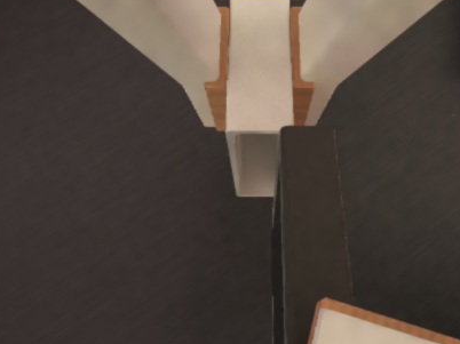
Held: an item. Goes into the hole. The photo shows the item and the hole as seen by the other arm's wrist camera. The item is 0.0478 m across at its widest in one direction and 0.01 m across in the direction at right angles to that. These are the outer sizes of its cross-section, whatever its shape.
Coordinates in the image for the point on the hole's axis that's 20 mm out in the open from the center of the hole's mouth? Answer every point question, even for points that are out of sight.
(259, 244)

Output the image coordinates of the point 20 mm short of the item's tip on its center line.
(301, 274)

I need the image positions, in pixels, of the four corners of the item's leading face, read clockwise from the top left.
(280, 124), (335, 125), (307, 225), (270, 225)

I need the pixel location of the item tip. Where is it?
(296, 185)

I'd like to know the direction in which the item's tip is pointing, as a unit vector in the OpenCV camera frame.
[0.00, -0.83, 0.56]

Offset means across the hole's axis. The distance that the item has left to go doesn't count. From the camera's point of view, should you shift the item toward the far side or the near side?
The far side

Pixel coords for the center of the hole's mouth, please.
(259, 170)

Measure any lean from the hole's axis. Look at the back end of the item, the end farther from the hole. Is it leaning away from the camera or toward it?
Toward it

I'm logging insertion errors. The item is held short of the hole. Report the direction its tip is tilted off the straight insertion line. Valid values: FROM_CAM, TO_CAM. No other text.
FROM_CAM

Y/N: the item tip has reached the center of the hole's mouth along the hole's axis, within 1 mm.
No
